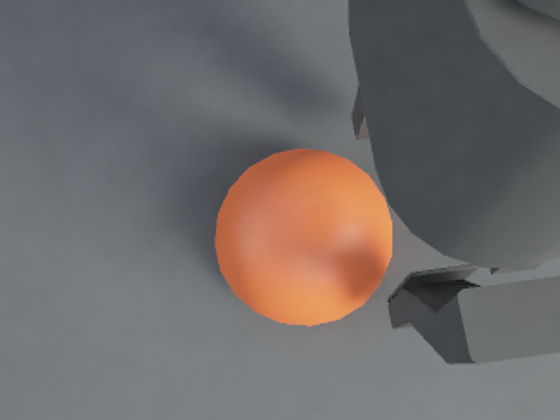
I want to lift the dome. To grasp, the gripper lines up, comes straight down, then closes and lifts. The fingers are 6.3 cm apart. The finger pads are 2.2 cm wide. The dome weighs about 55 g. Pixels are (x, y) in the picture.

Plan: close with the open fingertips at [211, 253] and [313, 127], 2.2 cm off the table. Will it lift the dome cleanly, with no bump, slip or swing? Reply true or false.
false
